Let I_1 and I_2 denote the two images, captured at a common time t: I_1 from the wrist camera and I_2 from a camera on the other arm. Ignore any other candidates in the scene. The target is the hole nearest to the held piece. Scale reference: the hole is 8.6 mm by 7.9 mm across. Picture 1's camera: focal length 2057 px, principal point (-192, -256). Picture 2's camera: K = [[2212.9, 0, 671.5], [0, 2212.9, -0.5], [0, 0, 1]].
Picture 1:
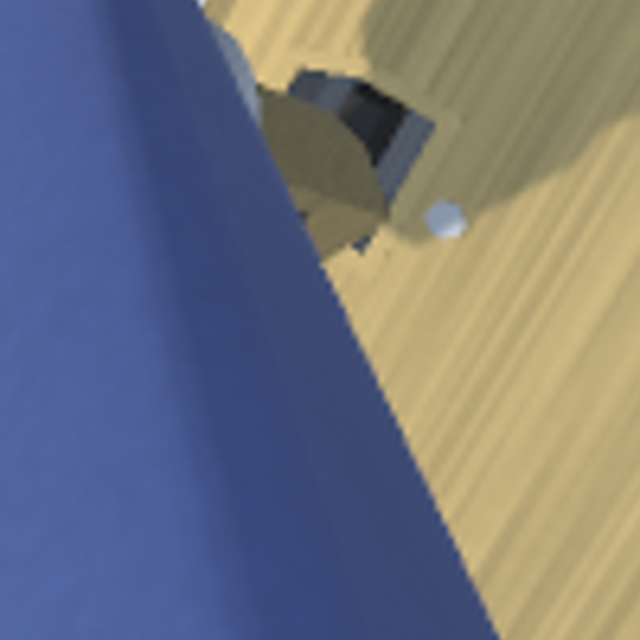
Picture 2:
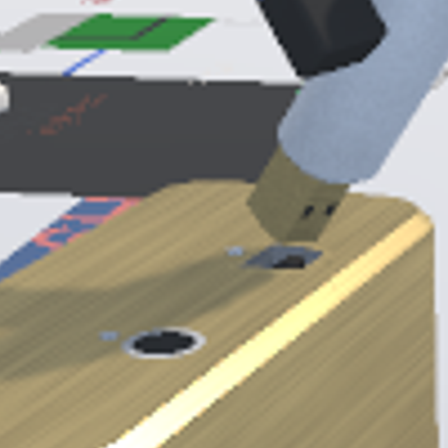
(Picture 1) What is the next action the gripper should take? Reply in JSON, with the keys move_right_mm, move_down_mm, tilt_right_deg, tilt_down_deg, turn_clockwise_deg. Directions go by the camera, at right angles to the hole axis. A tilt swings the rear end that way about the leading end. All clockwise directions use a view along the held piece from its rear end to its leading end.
{"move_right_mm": 0.1, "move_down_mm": -1.8, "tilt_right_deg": 26, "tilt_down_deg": 20, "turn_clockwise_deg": -28}
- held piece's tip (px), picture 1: (317, 196)
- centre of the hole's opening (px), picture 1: (336, 150)
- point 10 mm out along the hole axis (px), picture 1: (288, 185)
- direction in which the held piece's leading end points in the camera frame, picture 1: [0.78, 0.34, 0.52]
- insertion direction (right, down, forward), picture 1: [0.47, -0.01, 0.88]
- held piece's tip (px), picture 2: (284, 222)
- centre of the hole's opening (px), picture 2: (285, 257)
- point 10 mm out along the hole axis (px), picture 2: (282, 179)
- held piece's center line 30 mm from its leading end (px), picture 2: (394, 41)
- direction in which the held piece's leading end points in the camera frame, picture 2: [-0.51, 0.75, 0.42]
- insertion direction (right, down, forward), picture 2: [0.00, 0.98, 0.21]
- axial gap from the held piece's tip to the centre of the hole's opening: 3.9 mm
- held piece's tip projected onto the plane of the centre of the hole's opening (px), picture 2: (285, 253)
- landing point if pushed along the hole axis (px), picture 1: (334, 182)
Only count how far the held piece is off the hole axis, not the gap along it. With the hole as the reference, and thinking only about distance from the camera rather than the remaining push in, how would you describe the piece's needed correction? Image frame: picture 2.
Closer to the camera
